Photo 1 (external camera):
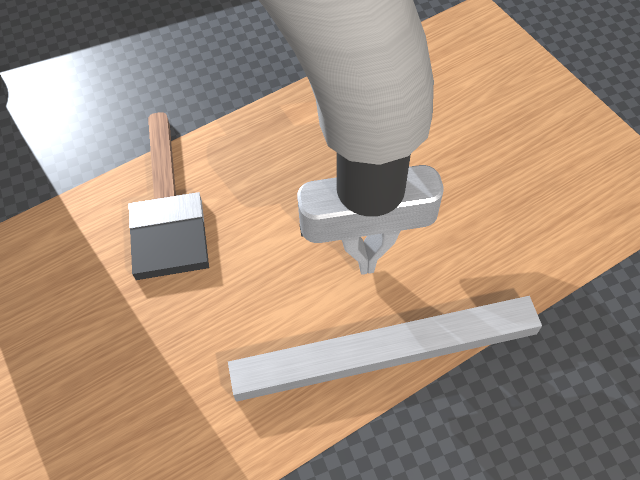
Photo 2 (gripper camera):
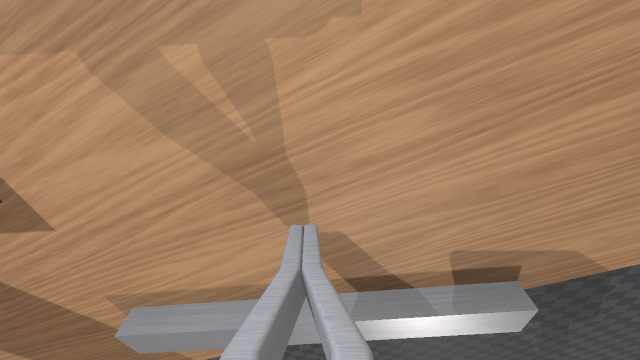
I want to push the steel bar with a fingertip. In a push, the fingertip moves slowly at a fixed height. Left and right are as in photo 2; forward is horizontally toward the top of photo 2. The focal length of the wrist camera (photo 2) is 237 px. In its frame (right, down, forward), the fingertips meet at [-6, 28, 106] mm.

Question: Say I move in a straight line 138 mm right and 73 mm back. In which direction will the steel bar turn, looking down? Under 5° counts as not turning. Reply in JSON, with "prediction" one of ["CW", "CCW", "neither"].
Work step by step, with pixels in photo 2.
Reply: The push goes from [305, 241] to [529, 317].
In photo 2, it goes mostly right.
The center of mass is at [318, 319].
The push's line passes above the center of mass.
Pushing right, above the center of mass, turns it clockwise.
Answer: {"prediction": "CW"}

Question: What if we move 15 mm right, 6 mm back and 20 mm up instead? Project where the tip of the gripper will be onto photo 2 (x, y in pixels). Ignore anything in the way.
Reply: [343, 292]

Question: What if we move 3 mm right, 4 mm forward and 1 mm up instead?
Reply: [313, 236]
